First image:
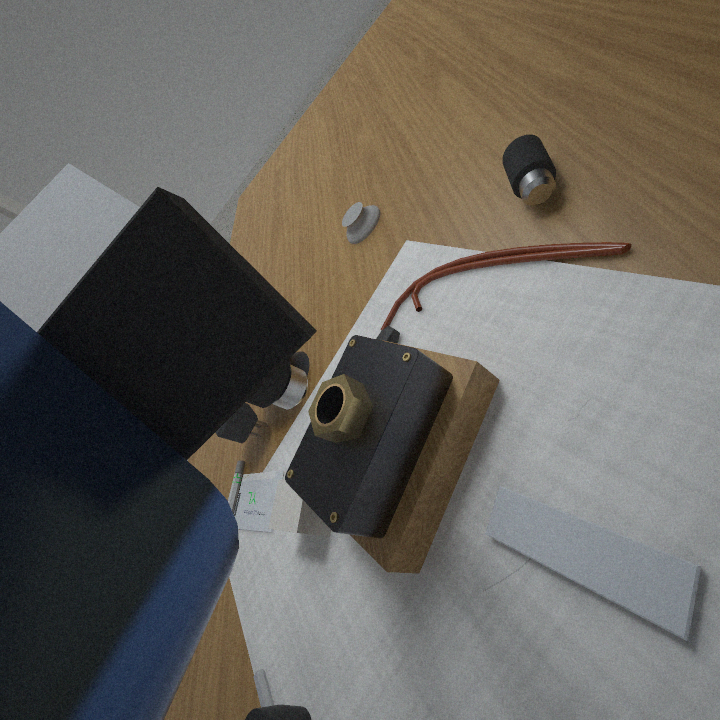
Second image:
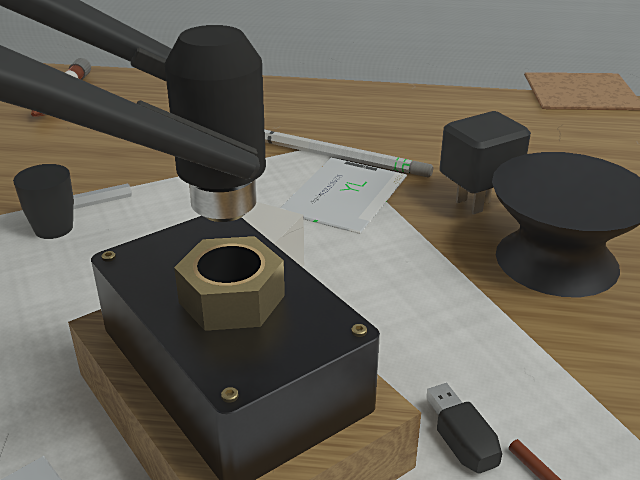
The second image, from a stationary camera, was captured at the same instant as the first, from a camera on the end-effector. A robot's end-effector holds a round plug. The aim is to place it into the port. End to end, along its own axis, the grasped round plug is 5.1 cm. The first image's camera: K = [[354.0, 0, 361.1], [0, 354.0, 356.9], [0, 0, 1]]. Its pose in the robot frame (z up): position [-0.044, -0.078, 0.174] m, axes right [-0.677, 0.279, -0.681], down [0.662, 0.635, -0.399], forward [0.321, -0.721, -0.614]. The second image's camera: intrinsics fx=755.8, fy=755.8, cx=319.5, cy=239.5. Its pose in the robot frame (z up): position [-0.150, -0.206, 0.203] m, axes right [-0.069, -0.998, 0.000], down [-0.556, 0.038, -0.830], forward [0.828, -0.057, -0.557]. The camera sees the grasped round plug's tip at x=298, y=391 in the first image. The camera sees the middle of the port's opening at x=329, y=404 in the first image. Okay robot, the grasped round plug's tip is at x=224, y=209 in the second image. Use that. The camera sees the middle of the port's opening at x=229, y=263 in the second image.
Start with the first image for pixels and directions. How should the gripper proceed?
It's lined up and straight, so push it straight in.
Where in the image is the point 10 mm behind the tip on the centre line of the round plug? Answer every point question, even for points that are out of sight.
x=280, y=383
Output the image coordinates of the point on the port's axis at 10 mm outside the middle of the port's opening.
x=313, y=397
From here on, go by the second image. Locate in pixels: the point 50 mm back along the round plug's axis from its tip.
x=211, y=39
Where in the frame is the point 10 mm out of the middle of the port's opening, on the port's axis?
x=226, y=236
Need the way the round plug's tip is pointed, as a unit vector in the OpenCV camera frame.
[-0.01, 0.83, 0.56]
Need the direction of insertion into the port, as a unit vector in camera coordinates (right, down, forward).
[0.00, 0.83, 0.56]
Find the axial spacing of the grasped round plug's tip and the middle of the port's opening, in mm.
19.0 mm
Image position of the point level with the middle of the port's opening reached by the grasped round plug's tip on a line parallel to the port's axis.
x=228, y=263
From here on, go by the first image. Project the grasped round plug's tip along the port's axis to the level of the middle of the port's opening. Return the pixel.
x=329, y=404
